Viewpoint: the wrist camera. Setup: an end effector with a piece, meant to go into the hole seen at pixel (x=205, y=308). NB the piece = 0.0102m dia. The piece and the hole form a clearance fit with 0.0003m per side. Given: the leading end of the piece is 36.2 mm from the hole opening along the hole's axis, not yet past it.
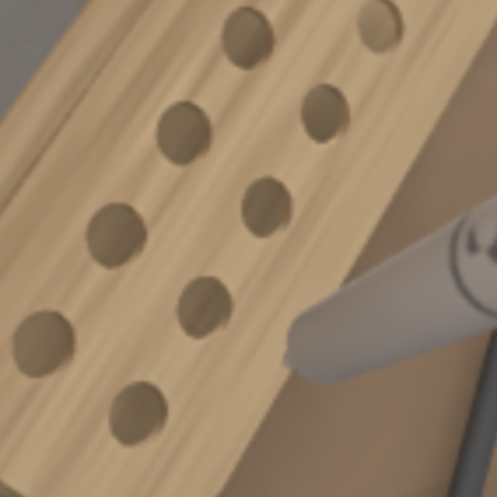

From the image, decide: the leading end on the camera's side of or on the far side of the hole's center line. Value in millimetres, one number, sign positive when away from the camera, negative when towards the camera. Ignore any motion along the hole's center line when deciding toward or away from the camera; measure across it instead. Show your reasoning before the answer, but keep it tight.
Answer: Leading end at (285,362), hole at (205,308)
Gap along the axis ≈ 36.2 mm
Pushed straight in, it lands at (157,338)
Its miss has a component of 41.2 px towards the camera
Scale that way ≈ 5.24 px/mm
Offset = 41.2 / 5.24 = 7.9 mm
Answer: -7.9

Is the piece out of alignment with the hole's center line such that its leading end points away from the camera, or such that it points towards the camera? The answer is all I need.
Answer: Away

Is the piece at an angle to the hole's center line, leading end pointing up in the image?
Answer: No

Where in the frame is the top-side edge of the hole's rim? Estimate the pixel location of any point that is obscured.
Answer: (210,276)

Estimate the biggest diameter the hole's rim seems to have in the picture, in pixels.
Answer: 65

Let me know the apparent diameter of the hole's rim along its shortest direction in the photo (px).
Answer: 55

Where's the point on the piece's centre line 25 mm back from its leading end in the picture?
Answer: (328,342)

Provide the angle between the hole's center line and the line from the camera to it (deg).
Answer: 32

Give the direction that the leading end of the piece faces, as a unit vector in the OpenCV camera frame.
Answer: [-0.26, 0.23, 0.94]

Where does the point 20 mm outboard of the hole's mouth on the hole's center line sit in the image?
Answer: (273,318)

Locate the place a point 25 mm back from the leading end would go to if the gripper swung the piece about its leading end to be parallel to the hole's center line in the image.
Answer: (396,384)
